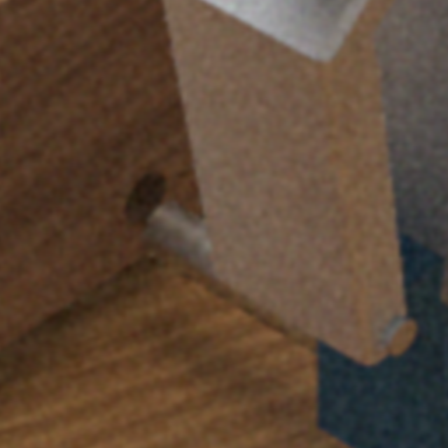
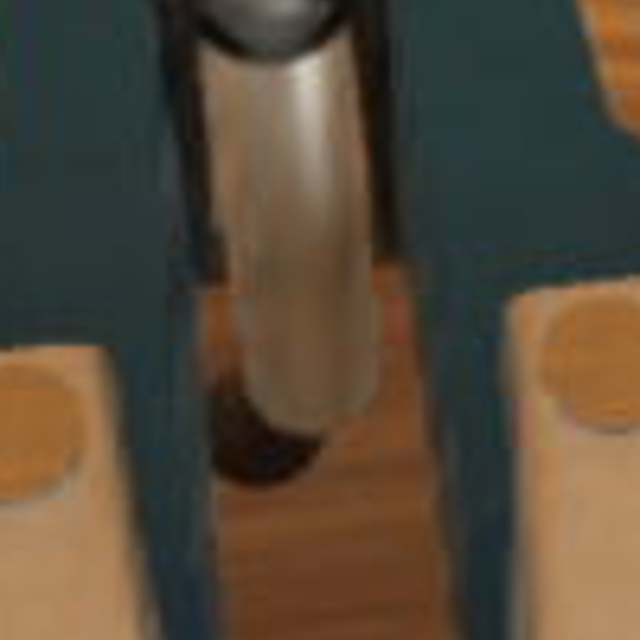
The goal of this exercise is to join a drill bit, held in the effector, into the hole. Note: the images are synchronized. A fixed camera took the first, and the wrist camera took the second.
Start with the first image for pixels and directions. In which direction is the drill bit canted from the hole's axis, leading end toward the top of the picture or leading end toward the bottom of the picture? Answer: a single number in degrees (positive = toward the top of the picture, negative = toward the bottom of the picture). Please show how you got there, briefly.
Leading end at [157, 226]
10 mm back along its center line: [212, 258]
If it were straight, that would be at [212, 258]
The difference has a component of 0.0 px toward the bottom of the picture
At about 7.64 px/mm, that's 0.0 / 7.64 = 0.0 mm
Its tail end leans asin(0.0 / 10) = 0° that way
Final answer: 0

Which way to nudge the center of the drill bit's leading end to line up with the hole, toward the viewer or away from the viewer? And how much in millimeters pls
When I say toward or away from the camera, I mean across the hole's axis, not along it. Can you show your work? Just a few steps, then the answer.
The first image: leading end at [157, 226], hole at [145, 198]
The second image: leading end at [311, 377], hole at [260, 424]
Let g be the gap along the axis, d the offset away from the first image's camera, and s the offset downward in the first image
s ≈ 2.4 mm
In the first image it looks 3.2 mm out along the axis: 0.84 g + 0.54 d = 3.2
In the second image it looks 3.3 mm across the axis (right is positive): -0.64 d + 0.77 s = 3.3
Solving: g = 5.3 mm, d = -2.3 mm
Final answer: away, 2.3 mm

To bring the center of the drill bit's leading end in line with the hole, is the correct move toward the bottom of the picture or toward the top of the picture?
up
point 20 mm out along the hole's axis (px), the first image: [256, 263]
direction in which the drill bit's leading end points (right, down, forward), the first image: [-0.71, -0.50, 0.50]
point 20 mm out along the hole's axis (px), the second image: [236, 255]
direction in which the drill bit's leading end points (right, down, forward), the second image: [0.05, 0.67, 0.74]
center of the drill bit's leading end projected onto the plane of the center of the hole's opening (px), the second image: [315, 418]
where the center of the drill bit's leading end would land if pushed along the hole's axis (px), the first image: [128, 209]
